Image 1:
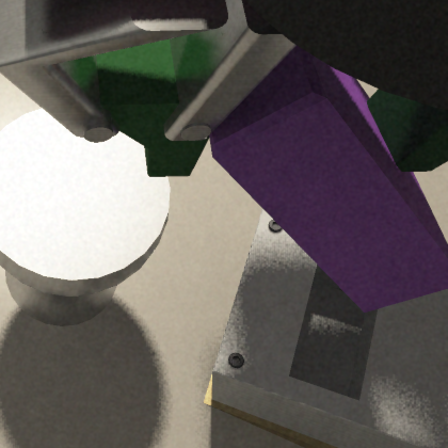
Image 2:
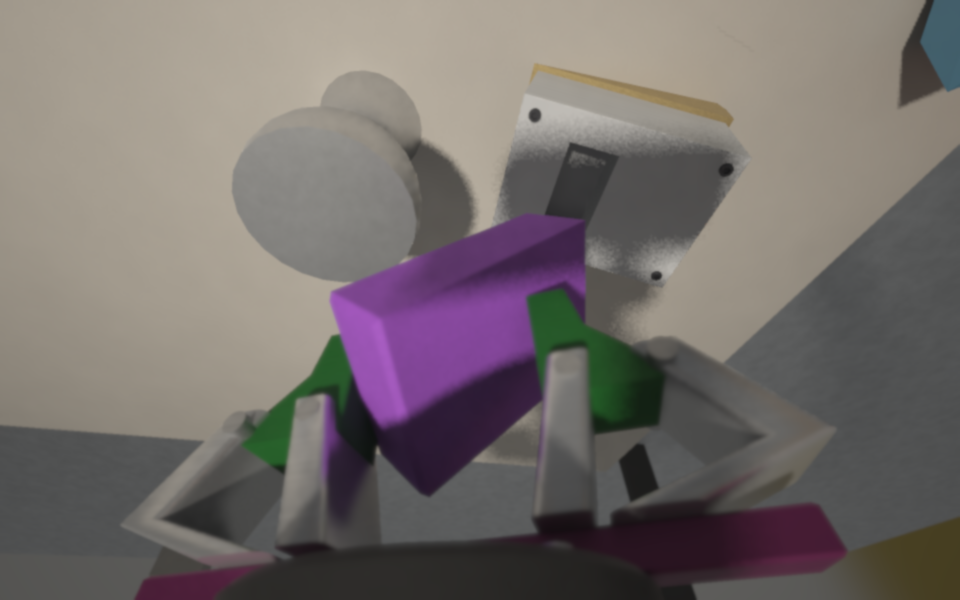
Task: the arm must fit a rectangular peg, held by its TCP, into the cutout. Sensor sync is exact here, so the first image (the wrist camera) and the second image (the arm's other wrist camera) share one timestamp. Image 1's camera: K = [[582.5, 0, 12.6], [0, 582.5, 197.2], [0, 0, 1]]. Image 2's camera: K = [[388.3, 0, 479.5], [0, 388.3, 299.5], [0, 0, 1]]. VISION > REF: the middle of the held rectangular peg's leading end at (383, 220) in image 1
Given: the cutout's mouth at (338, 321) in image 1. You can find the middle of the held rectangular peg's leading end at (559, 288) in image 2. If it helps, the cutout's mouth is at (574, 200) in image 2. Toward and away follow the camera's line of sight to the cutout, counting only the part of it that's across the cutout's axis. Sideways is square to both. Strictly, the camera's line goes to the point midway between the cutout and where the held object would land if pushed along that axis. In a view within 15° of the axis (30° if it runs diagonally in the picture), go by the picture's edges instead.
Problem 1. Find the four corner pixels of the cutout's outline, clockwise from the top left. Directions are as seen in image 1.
(320, 252), (385, 269), (359, 400), (288, 376)

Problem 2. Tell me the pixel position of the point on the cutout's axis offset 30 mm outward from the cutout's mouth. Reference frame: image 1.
(360, 283)

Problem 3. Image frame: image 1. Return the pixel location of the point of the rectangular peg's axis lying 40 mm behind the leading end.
(293, 109)

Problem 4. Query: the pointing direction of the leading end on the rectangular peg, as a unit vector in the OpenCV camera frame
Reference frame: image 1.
[0.71, 0.53, 0.46]

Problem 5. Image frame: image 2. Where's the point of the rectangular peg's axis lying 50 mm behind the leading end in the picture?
(410, 380)

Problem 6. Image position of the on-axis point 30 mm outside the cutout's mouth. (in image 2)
(569, 240)

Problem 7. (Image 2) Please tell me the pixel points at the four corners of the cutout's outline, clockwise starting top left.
(569, 141), (619, 156), (577, 249), (536, 237)

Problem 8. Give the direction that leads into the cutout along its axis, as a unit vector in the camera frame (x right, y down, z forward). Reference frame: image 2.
[0.23, -0.64, 0.73]

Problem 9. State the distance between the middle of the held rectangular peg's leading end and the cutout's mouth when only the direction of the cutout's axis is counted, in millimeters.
59.4 mm

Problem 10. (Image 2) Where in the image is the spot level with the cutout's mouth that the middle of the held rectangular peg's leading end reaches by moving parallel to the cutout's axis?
(572, 194)

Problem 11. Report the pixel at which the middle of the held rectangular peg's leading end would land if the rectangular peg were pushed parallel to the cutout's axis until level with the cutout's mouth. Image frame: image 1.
(333, 313)

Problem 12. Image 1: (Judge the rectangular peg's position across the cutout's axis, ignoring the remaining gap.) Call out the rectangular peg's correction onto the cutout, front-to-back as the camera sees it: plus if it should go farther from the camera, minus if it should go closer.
-1.8 mm

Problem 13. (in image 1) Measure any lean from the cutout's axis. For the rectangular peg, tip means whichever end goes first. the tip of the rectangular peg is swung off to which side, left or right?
right

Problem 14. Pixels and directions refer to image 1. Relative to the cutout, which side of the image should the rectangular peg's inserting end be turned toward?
Left

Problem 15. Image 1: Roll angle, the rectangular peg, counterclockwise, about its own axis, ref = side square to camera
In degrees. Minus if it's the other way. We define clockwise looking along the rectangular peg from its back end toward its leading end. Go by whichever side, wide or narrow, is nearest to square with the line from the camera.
-13

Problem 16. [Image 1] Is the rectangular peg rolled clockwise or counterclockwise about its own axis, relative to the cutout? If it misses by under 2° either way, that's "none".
counterclockwise

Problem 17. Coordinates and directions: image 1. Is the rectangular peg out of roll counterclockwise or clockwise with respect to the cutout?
counterclockwise
